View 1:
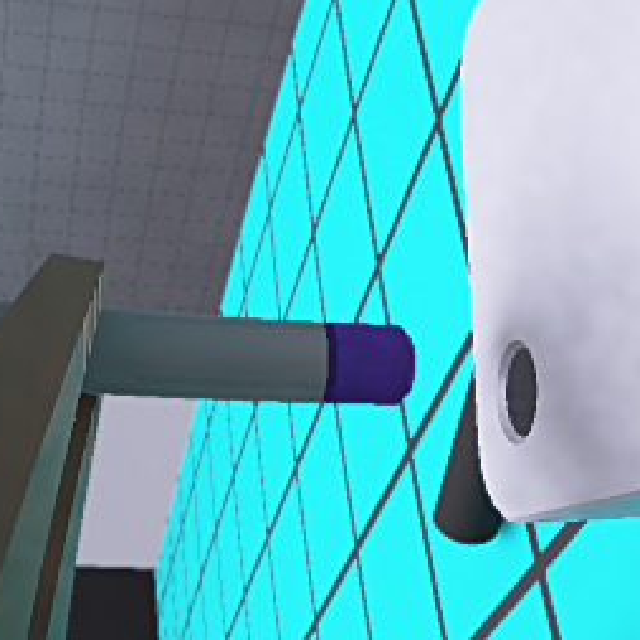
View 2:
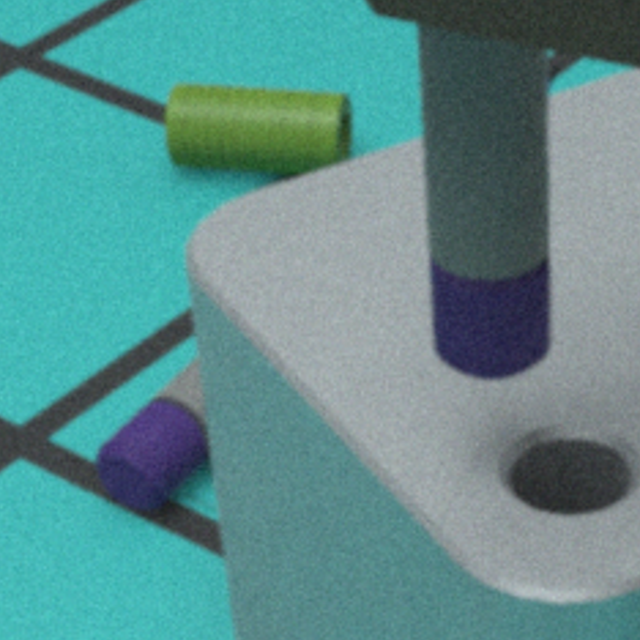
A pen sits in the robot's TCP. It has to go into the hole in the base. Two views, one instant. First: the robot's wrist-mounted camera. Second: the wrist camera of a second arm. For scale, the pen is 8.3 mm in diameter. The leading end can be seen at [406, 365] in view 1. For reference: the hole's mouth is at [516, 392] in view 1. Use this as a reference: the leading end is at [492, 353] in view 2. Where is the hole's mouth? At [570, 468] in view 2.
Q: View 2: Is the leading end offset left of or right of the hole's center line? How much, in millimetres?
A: 5.4 mm left
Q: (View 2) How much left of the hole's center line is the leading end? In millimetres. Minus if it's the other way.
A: 5.4
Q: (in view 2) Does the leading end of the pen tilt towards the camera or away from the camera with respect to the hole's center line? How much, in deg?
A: 0.0°
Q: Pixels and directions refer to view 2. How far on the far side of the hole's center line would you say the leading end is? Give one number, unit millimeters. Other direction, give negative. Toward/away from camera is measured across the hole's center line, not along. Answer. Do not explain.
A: 0.7
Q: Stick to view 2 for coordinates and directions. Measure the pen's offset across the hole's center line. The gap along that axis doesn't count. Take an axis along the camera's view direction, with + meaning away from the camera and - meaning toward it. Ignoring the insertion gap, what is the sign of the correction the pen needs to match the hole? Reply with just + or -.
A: -
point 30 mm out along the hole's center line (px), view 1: [216, 385]
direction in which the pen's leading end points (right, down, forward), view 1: [0.93, 0.10, 0.35]
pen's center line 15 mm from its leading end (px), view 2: [486, 171]
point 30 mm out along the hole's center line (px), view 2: [568, 111]
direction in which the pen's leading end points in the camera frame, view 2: [-0.02, 0.77, 0.64]
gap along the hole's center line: 10.0 mm
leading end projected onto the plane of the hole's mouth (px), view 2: [496, 463]
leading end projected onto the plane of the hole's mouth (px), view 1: [498, 366]
